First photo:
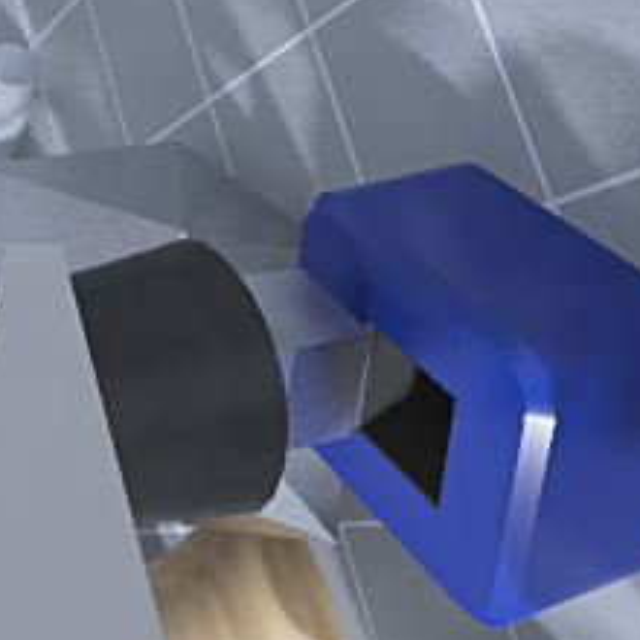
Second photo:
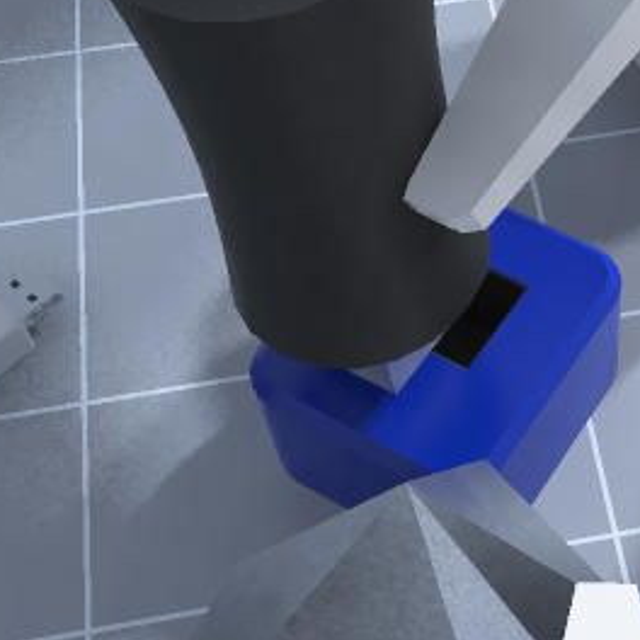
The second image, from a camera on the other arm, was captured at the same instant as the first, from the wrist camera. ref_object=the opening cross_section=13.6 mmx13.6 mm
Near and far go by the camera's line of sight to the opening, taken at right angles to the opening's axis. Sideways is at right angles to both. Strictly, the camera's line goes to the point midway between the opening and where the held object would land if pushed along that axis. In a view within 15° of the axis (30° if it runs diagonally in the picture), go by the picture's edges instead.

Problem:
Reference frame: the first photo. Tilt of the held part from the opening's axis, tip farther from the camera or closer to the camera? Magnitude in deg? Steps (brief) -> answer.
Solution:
If it were straight, the held part would be seen about 59° from end-on
It's seen about 58° from end-on
Its back end leans 59 - 58 = 1° closer to the camera, so its tip points farther from the camera
=> 1 degree farther
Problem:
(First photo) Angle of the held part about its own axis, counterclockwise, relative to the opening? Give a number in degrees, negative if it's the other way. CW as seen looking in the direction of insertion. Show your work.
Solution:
Across its tip, its midline runs from [319, 395] to [336, 300]
Matched to the opening, that would run from [319, 396] to [335, 299]
So it's rolled about 1° clockwise
=> -1
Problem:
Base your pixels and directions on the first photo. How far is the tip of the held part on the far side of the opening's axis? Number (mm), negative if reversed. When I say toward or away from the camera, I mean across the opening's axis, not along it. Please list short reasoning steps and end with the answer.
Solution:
The first photo: tip at [327, 348], opening at [402, 414]
The second photo: tip at [383, 333], opening at [449, 303]
Let g be the gap along the axis, d the offset away from the first photo's camera, and s the offset downward in the first photo
s ≈ -8.6 mm
In the first photo it looks 5.2 mm out along the axis: 0.84 g + 0.54 d + 0.02 s = 5.2
In the second photo it looks -2.5 mm out along the axis: 0.57 g - 0.82 d + 0.06 s = -2.5
Solving: g = 3.3 mm, d = 4.7 mm
=> 4.7
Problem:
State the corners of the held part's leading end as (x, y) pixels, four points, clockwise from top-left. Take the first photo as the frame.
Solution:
[304, 269], [371, 333], [352, 430], [288, 362]
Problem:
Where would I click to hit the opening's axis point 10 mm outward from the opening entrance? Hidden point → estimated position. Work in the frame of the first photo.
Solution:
[323, 437]
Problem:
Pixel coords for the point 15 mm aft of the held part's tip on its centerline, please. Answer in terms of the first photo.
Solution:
[209, 373]
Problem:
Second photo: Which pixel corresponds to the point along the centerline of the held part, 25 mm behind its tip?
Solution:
[344, 199]
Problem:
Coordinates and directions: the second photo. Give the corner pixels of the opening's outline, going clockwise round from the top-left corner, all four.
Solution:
[434, 242], [525, 287], [466, 367], [372, 319]
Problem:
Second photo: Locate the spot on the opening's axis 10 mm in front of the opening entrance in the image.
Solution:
[443, 255]
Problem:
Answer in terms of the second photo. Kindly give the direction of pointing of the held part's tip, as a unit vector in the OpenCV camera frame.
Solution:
[0.04, 0.54, 0.84]
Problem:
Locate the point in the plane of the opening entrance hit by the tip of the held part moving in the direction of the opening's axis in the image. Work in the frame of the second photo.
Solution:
[386, 348]
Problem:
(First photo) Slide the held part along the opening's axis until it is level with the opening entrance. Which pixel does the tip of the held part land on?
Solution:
[352, 341]
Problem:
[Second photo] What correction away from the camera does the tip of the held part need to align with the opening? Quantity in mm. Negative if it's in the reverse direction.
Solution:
5.0
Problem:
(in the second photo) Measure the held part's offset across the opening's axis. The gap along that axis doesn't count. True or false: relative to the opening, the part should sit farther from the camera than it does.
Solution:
True
